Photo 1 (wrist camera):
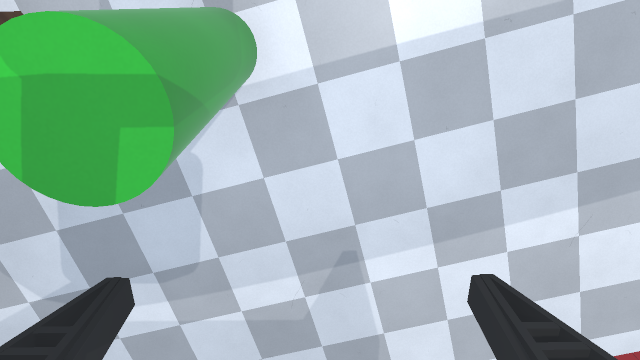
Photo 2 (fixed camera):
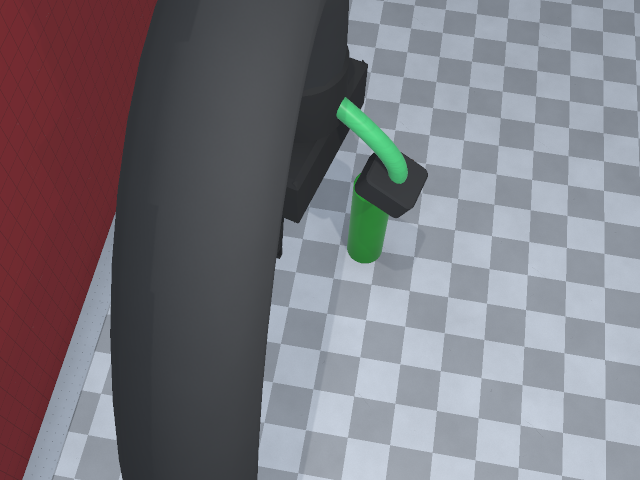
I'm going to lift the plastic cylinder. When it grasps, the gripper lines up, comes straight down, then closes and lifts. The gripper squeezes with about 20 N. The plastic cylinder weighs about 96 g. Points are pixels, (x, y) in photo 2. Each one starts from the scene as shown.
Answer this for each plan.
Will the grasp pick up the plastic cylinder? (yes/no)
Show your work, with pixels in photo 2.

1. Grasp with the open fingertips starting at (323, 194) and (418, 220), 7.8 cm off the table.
Way in: clear.
The fingers overlap it by 3.6 cm from their tips.
Width at the pads: 3.4 cm
Once gripped, the pads press on it head-on.
Weight: about 96 g
Center of mass: (368, 219), 0.1 cm horizontally from the middle of where it's gripped
The pads can hold that.
Answer: yes

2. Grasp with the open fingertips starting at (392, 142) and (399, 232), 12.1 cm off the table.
Way in: clear.
Between the pads: nothing. They close 0.7 cm short of it.
Answer: no

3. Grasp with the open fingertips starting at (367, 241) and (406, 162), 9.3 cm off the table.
Way in: clear.
The fingers overlap it by 2.1 cm from their tips.
They meet a corner or a slope.
That's too steep for friction to hold.
Answer: no

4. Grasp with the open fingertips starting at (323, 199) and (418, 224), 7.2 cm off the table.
Way in: clear.
The fingers overlap it by 4.2 cm from their tips.
Width at the pads: 3.4 cm
Once gripped, the pads press on it head-on.
Weight: about 96 g
Center of mass: (368, 219), 0.0 cm horizontally from the middle of where it's gripped
The pads can hold that.
Answer: yes

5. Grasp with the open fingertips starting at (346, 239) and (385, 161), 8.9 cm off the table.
Way in: clear.
The fingers overlap it by 2.5 cm from their tips.
Width at the pads: 3.4 cm
Once gripped, the pads press on it about 5° from head-on.
Weight: about 96 g
Center of mass: (368, 219), 0.5 cm horizontally from the middle of where it's gripped
The pads can hold that.
Answer: yes
